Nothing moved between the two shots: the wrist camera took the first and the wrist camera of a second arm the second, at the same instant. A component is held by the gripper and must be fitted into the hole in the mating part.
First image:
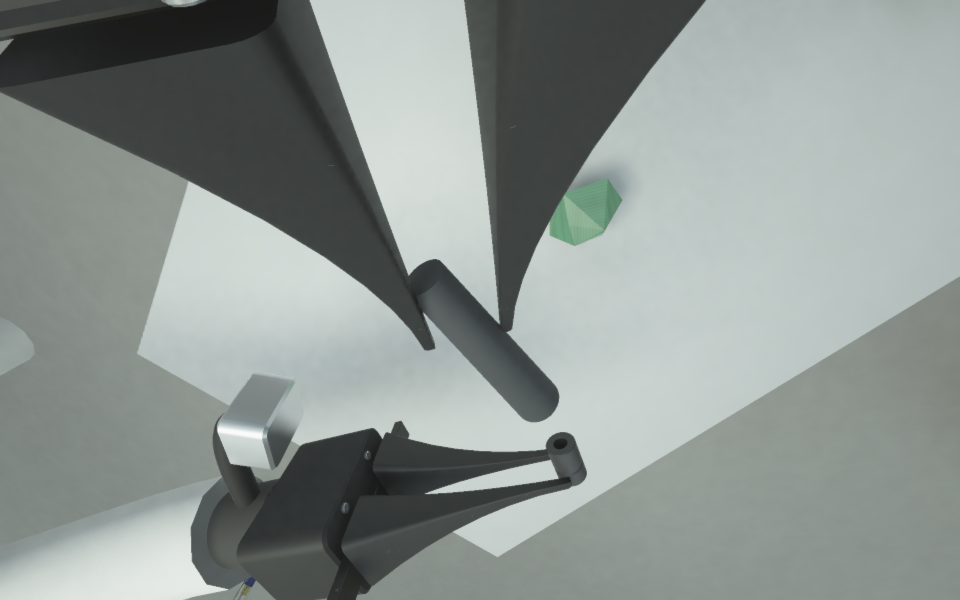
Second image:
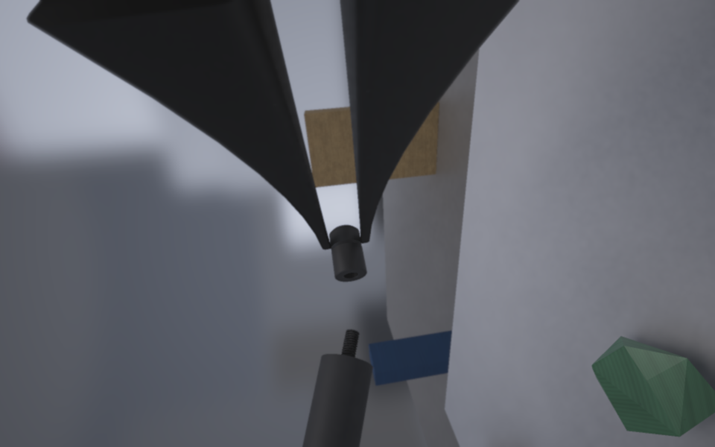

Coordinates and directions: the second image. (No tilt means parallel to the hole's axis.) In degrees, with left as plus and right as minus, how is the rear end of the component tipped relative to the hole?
+19°
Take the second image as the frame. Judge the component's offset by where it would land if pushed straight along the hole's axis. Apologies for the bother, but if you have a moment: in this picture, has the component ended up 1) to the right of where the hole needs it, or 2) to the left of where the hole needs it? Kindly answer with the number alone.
2
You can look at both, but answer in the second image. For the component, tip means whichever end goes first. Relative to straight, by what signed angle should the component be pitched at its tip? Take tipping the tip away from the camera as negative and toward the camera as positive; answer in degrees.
+8°
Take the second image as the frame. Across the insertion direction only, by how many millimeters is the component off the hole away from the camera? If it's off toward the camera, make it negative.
+1 mm
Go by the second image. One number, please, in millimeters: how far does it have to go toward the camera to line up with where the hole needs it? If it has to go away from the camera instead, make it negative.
+1 mm
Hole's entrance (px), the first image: [560, 443]
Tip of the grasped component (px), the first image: [547, 411]
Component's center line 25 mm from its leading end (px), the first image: [524, 386]
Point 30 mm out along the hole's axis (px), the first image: [542, 397]
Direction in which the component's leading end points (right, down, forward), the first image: [0.50, 0.60, 0.63]
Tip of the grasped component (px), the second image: [352, 331]
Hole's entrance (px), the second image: [351, 275]
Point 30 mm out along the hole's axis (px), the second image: [362, 345]
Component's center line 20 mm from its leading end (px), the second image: [342, 384]
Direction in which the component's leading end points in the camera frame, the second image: [0.18, -0.77, 0.62]
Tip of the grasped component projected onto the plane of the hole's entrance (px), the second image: [344, 277]
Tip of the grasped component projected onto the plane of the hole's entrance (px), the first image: [562, 447]
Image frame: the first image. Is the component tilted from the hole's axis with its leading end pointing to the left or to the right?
Right
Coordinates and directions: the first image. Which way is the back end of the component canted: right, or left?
It's canted left.
